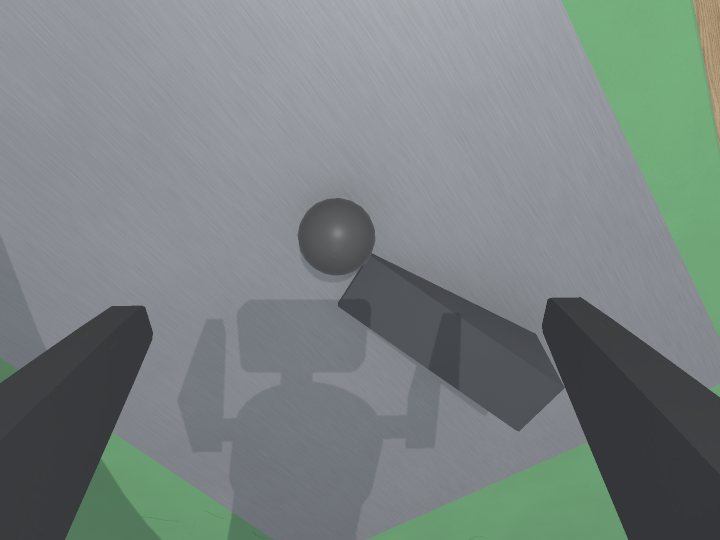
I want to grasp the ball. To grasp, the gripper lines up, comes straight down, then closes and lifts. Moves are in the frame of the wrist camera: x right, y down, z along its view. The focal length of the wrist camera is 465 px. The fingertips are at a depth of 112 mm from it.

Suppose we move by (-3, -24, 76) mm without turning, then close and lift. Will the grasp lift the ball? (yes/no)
yes

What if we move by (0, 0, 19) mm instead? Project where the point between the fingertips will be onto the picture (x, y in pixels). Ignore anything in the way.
(348, 308)

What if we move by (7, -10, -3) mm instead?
(375, 274)

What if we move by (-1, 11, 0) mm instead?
(343, 363)
